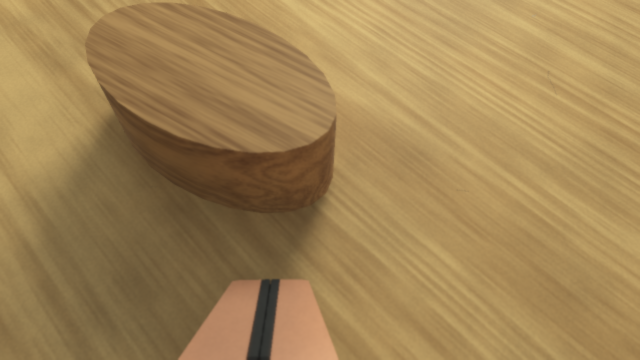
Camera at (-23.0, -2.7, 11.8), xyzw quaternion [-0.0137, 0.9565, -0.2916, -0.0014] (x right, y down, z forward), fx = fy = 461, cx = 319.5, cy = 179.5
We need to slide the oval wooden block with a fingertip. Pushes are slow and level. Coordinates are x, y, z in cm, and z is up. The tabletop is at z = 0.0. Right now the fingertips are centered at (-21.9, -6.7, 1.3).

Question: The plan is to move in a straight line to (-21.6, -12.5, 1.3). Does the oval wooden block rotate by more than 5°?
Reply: Yes
